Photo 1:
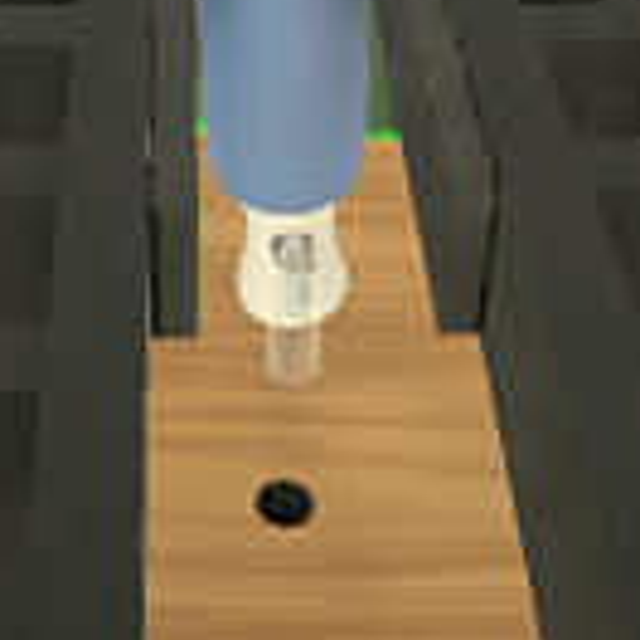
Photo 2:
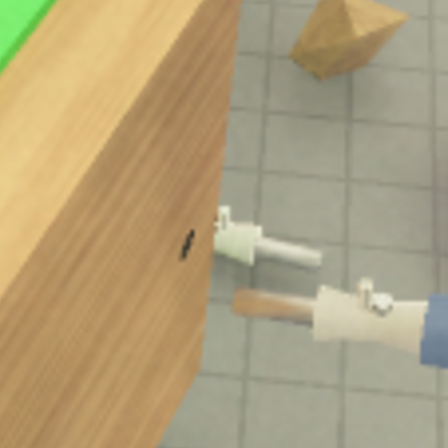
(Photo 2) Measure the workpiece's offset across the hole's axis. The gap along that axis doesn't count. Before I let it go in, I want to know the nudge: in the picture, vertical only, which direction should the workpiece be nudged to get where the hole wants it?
Up

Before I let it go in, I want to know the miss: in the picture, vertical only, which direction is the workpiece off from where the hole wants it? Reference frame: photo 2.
Down

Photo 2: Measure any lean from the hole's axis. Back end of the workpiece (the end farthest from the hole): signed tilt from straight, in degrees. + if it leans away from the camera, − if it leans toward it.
-2.1°

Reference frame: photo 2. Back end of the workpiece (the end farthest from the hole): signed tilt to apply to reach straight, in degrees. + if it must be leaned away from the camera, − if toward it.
2.1°

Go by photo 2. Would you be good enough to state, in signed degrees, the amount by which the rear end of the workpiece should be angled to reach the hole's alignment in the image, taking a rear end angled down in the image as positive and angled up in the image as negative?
+11.7°

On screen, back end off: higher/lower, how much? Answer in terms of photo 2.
Higher, 11.7°

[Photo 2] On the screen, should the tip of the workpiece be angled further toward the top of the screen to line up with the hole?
Yes

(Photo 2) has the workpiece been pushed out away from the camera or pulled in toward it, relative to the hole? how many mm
pushed out away from the camera, 5.7 mm

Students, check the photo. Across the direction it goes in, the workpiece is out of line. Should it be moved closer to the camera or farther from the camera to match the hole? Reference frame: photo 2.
Closer
